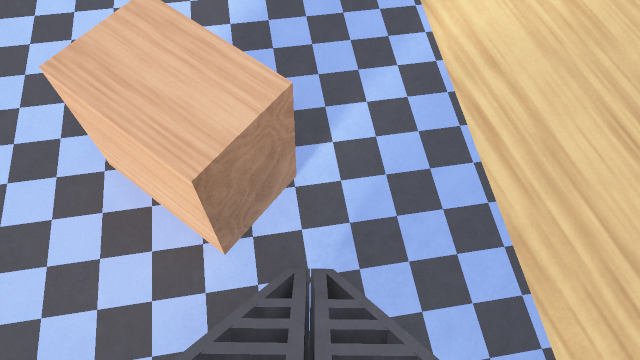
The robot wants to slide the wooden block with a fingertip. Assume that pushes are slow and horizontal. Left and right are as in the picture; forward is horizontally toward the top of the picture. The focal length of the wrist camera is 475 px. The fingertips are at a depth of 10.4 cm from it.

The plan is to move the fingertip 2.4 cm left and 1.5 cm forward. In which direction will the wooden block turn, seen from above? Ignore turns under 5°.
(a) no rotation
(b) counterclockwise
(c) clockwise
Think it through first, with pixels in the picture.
The push goes from (310, 288) to (206, 224).
In the picture, it goes mostly left.
The center of mass is at (186, 129). Projected to the push's height, it's at (193, 146).
The push's line passes below the center of mass.
Pushing left, below the center of mass, turns it clockwise.
Answer: c
